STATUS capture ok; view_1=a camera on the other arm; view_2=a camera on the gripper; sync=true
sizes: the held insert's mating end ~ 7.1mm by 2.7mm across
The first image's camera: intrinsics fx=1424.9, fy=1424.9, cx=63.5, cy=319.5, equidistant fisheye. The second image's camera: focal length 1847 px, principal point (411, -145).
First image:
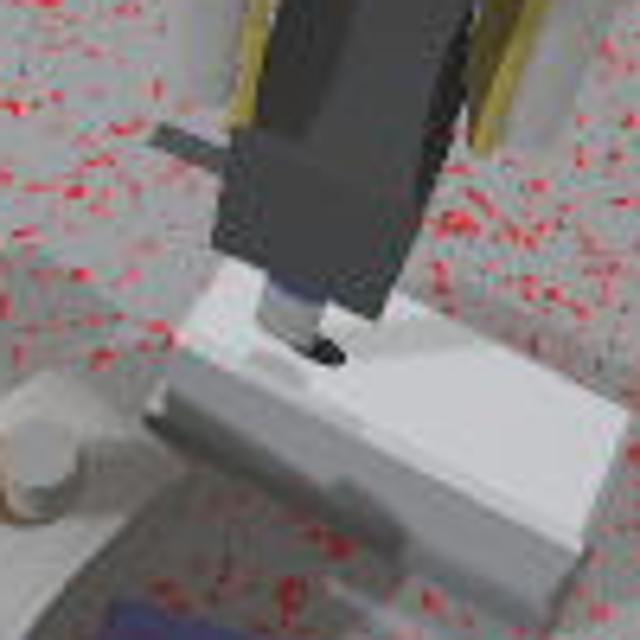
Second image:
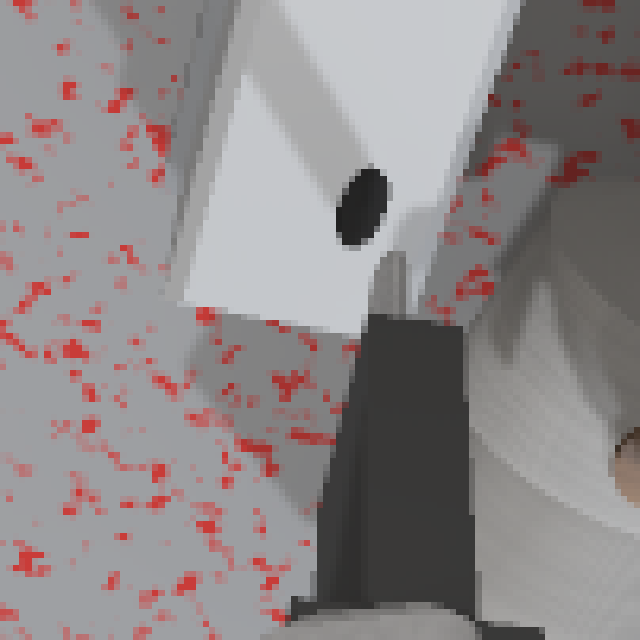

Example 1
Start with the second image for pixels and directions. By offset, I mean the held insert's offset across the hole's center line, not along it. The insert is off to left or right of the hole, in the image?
Right

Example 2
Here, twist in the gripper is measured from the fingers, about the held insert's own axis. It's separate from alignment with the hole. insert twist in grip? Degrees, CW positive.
+21°

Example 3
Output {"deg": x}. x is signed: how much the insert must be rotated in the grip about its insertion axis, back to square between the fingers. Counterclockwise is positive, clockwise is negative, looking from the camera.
{"deg": 21}

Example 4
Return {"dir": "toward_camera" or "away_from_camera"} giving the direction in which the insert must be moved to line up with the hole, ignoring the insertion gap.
{"dir": "toward_camera"}

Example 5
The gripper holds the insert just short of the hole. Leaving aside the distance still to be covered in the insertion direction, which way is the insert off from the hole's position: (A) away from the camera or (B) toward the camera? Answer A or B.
A

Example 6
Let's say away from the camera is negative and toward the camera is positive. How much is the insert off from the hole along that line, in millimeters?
-3.6 mm
